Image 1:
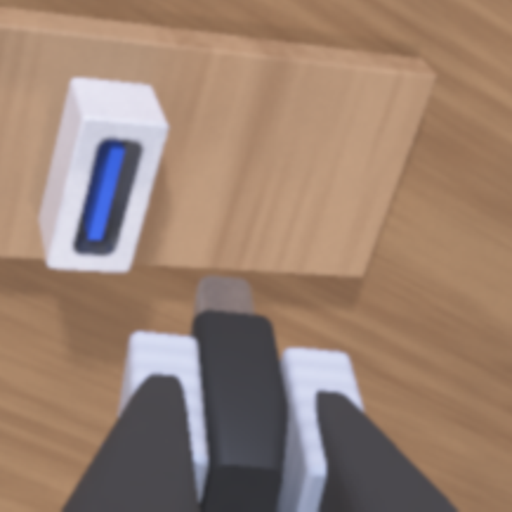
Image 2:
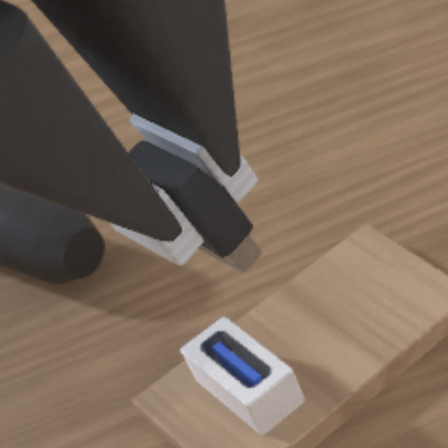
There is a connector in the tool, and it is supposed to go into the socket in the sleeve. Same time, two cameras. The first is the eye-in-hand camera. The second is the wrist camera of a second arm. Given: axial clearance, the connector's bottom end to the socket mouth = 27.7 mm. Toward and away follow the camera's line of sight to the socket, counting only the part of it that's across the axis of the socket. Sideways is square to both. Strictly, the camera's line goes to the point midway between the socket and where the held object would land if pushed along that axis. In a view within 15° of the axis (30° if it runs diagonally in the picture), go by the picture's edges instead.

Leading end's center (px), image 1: [213, 343]
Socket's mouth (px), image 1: [107, 198]
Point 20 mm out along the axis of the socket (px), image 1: [136, 297]
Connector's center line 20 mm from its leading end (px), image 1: [229, 486]
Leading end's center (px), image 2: [223, 246]
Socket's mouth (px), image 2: [235, 358]
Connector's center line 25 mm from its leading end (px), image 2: [159, 167]
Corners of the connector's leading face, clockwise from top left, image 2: [203, 219], [265, 251], [245, 275], [183, 241]
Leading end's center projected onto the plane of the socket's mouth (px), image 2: [262, 336]
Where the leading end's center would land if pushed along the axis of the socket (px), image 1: [160, 200]
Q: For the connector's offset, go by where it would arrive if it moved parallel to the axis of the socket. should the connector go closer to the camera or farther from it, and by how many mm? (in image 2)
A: closer to the camera, 3 mm
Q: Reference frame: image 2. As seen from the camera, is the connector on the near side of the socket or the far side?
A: far
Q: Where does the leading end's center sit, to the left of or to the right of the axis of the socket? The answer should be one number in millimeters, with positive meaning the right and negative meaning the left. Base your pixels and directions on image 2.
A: 7
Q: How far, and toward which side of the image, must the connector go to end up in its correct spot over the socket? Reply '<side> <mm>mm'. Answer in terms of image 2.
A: left 7mm
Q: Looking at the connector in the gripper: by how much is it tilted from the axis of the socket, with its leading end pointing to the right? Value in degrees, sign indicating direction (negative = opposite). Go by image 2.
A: 11
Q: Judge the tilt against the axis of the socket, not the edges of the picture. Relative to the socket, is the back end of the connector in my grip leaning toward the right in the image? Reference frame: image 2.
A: No
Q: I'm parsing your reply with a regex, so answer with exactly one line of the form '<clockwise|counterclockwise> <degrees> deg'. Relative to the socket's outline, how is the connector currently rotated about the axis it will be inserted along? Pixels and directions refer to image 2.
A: counterclockwise 6 deg
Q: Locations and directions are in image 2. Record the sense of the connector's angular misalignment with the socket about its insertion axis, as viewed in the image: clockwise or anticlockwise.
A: anticlockwise
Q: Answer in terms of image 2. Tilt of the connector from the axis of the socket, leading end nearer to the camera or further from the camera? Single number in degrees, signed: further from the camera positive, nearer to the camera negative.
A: 4
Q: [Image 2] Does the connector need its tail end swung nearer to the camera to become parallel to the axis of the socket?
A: No
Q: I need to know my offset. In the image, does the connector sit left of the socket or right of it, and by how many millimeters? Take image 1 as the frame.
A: Right of it, 7 mm
